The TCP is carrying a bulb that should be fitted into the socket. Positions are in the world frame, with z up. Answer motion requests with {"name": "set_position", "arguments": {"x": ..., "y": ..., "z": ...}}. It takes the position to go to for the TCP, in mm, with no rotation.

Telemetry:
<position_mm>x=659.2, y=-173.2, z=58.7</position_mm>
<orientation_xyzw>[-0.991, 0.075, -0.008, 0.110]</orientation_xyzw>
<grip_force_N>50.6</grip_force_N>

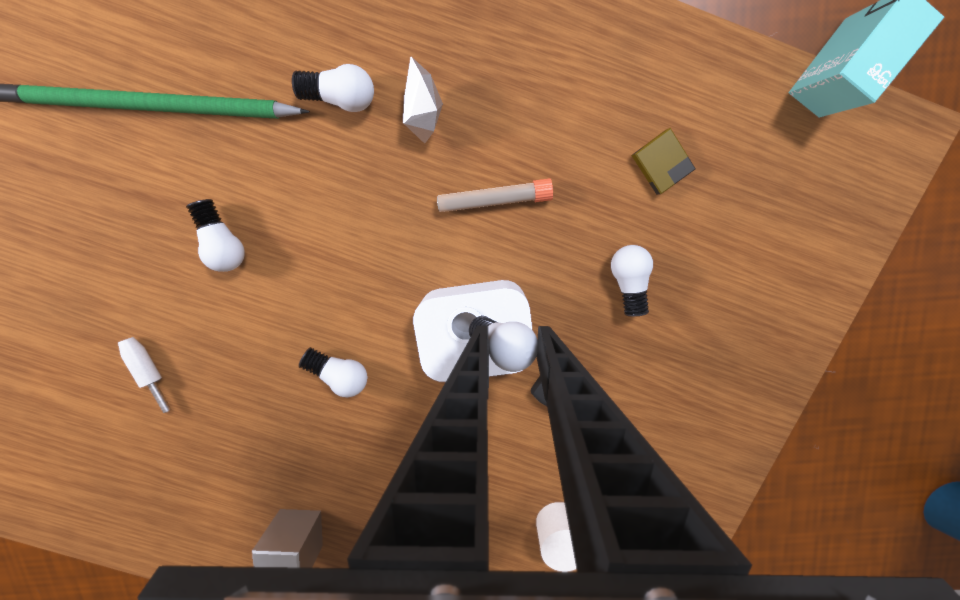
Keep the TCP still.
{"name": "set_position", "arguments": {"x": 659.2, "y": -173.2, "z": 58.7}}
